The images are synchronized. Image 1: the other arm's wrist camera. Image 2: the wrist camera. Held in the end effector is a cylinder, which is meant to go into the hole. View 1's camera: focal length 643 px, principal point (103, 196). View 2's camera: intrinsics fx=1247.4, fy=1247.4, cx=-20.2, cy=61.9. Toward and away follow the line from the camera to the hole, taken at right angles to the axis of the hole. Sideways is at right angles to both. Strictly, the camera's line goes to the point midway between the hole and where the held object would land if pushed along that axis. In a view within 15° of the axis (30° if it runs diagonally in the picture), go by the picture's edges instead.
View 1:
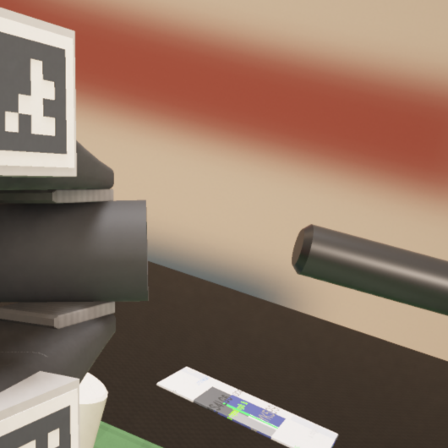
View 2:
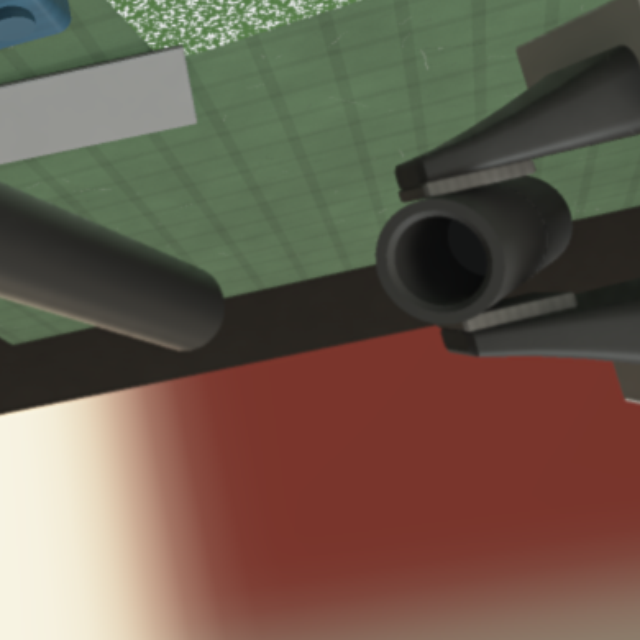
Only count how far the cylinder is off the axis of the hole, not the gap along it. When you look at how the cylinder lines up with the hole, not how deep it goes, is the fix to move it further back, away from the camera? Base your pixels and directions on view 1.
No
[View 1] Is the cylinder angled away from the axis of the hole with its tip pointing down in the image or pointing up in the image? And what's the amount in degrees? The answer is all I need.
Up, 17°
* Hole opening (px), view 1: (147, 250)
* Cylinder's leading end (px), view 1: (297, 247)
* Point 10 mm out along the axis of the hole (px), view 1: (207, 249)
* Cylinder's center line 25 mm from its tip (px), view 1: (423, 281)
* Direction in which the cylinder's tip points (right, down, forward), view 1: [-0.96, -0.26, 0.10]
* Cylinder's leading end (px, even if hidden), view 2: (189, 309)
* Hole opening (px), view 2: (438, 261)
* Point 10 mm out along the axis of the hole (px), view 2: (420, 269)
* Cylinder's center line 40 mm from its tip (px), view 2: (21, 248)
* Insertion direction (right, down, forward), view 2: [0.54, 0.03, 0.84]
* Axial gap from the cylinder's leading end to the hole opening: 30.0 mm
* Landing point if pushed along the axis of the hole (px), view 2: (271, 280)
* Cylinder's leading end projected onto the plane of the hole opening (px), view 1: (148, 249)
